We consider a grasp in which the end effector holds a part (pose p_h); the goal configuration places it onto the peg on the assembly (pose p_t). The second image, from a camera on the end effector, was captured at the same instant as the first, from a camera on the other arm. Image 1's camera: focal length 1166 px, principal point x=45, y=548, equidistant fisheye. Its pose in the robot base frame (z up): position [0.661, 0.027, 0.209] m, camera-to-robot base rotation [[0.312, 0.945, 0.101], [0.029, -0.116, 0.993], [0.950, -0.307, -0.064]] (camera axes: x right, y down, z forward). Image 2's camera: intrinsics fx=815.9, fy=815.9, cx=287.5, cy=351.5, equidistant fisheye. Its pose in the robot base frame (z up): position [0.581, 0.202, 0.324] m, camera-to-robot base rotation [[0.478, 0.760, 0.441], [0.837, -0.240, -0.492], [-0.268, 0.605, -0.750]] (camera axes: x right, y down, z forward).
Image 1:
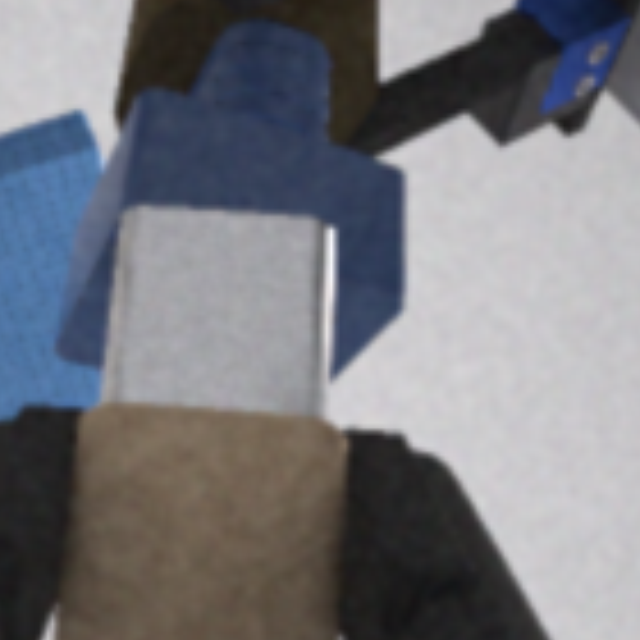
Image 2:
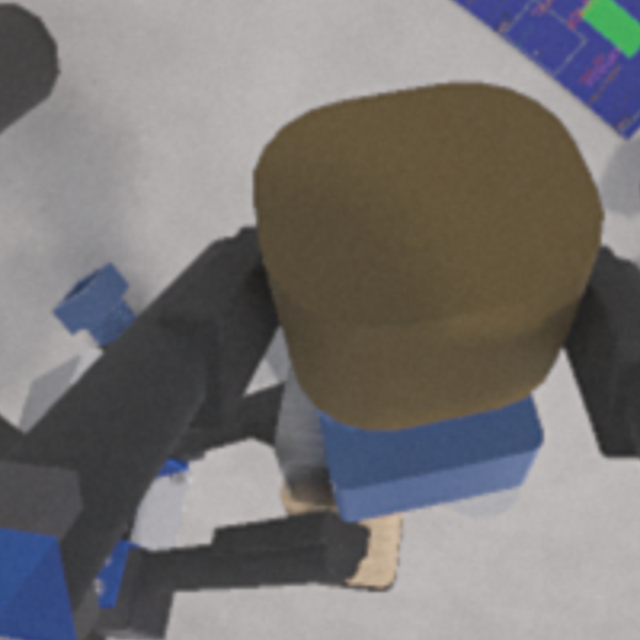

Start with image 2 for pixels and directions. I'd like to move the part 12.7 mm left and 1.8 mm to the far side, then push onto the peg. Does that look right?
No. Swing the part's rear end 2° to the far side, pivoting on its leading end. Twist it 19° clockwise, as seen from its rear end. Then make that move, and guide it straight on.
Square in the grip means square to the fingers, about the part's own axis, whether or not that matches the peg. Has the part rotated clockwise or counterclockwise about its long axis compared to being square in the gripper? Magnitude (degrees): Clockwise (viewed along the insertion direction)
counterclockwise, 16°
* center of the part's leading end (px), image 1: x=218, y=331
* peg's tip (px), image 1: x=223, y=271
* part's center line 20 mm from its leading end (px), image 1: x=234, y=186
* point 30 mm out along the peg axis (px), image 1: x=234, y=53
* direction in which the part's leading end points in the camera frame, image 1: [-0.16, 0.93, -0.34]
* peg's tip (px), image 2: x=338, y=413
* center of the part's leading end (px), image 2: x=415, y=417
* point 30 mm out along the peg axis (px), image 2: x=325, y=317
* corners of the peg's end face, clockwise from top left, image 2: x=290, y=357, x=402, y=367, x=389, y=473, x=271, y=460
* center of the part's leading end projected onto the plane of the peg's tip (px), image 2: x=415, y=420
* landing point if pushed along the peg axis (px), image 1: x=218, y=338
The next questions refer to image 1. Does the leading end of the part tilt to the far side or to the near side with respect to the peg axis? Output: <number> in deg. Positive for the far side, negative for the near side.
0
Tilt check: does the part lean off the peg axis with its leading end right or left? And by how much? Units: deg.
left, 2°
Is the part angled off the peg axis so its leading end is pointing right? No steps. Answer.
no
